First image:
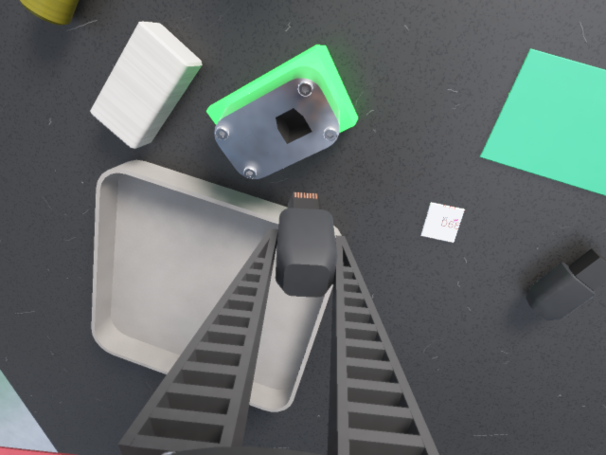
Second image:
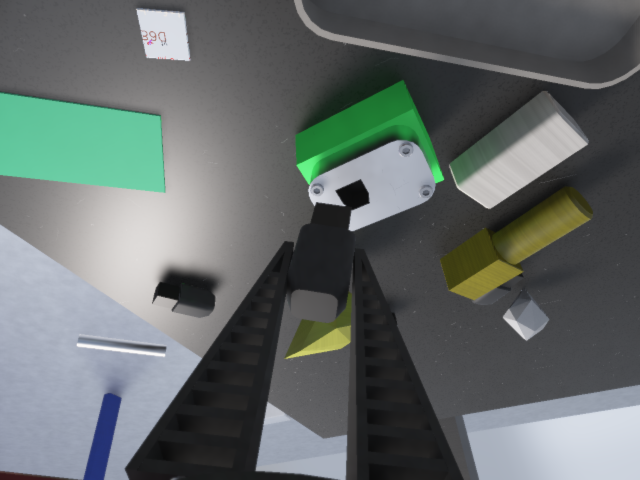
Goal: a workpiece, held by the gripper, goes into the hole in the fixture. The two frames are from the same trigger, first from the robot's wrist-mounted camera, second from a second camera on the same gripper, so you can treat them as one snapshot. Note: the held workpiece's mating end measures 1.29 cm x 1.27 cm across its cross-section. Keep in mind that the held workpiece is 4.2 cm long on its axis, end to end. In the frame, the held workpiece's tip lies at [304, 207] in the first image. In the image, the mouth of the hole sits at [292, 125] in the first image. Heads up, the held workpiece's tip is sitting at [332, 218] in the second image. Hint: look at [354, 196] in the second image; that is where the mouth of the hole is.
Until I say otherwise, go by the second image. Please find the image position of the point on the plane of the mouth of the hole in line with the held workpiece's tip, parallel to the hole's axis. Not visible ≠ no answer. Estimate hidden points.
[337, 165]
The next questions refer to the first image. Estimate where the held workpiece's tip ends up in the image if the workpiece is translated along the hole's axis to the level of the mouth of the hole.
[310, 157]
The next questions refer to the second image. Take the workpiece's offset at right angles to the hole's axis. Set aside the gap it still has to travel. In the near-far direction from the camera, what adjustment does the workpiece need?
Move it farther from the camera.
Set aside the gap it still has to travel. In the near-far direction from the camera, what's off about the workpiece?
It's too near the camera.
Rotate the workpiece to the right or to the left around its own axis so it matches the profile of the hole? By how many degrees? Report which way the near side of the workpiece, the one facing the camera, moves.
left, 34 deg
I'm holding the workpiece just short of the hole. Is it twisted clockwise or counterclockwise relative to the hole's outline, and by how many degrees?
Clockwise, 34 degrees.
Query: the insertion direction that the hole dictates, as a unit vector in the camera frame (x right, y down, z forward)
[0.07, -0.61, 0.79]
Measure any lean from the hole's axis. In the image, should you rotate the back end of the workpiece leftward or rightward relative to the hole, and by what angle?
Rightward, 5°
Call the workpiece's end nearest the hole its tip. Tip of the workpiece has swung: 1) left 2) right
2
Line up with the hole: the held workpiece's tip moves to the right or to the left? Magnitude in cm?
right, 0.83 cm
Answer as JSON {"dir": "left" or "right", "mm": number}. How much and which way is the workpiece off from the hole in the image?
{"dir": "left", "mm": 8.3}
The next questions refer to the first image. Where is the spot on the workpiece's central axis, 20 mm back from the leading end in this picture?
[305, 238]
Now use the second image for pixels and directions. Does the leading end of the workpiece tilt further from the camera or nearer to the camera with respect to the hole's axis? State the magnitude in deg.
nearer, 3 deg
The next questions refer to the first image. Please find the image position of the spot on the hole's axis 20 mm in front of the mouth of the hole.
[287, 146]
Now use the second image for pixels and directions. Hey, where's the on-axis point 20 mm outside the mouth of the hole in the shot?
[353, 221]
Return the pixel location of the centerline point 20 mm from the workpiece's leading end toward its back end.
[324, 256]
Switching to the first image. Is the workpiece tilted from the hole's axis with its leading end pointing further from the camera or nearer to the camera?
further
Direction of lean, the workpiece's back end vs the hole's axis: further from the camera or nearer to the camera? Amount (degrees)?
nearer, 4 deg
